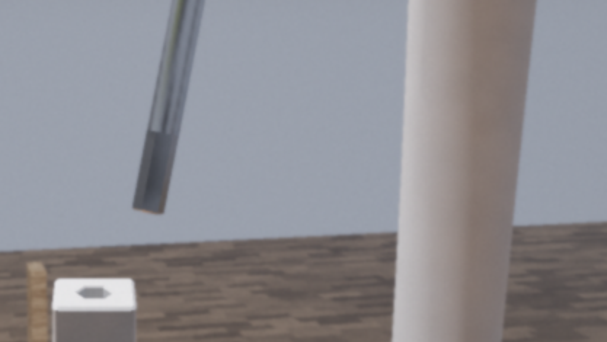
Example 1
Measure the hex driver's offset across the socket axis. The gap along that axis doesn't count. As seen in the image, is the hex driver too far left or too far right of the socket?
Too far right
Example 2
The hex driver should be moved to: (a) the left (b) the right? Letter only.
a
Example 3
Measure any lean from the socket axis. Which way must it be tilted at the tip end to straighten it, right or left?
right
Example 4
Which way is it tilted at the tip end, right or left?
left
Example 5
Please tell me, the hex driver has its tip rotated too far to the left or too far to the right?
Too far to the left.
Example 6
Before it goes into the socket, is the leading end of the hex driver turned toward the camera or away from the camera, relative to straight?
toward
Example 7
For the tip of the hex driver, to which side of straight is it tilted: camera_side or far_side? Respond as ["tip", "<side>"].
["tip", "camera_side"]
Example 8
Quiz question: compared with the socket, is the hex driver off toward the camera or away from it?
Toward it
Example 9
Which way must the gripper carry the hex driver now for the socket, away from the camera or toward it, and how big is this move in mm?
Away from the camera, 3.6 mm.
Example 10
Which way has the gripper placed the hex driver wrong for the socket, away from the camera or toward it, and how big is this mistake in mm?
Toward the camera, 3.6 mm.
